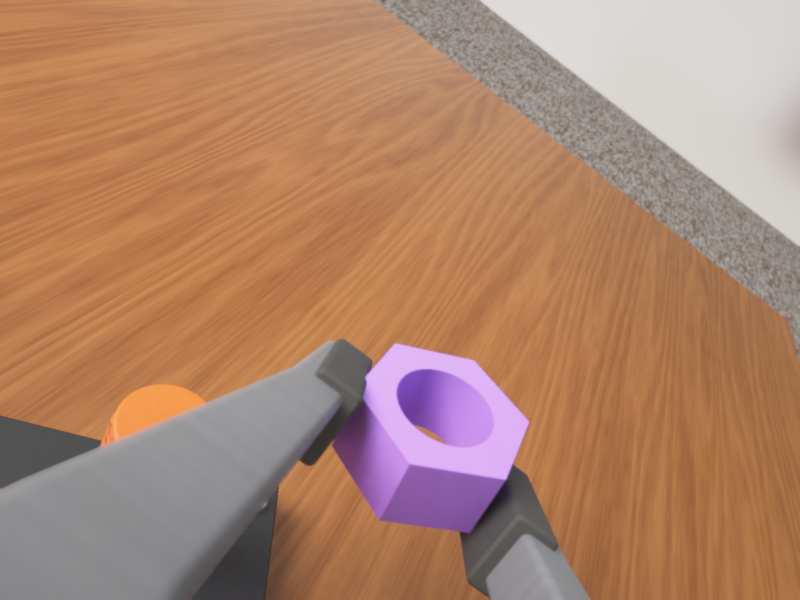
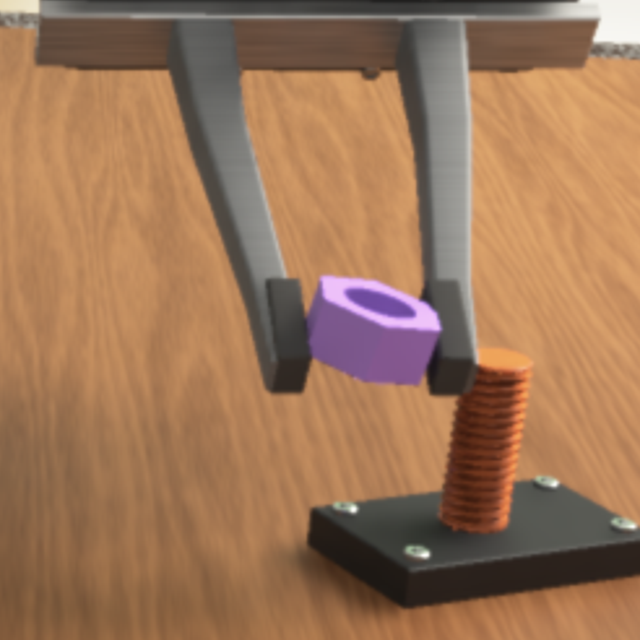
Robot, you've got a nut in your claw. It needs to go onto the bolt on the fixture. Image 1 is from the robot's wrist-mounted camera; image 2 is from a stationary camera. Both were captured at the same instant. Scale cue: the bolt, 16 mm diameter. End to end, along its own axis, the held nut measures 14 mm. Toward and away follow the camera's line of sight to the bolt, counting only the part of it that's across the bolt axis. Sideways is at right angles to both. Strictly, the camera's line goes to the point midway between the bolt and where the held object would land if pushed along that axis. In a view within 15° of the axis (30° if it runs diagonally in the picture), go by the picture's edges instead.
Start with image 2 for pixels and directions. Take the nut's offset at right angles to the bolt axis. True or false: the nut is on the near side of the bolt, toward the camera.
True

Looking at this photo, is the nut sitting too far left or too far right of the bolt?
It's sitting too far left.

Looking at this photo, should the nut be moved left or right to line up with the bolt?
It should be moved right.

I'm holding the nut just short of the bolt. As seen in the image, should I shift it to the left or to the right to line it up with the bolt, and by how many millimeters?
To the right, 29.5 mm

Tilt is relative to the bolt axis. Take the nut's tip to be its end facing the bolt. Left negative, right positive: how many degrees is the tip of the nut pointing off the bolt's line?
-12°

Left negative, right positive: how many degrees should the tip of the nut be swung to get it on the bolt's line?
12°
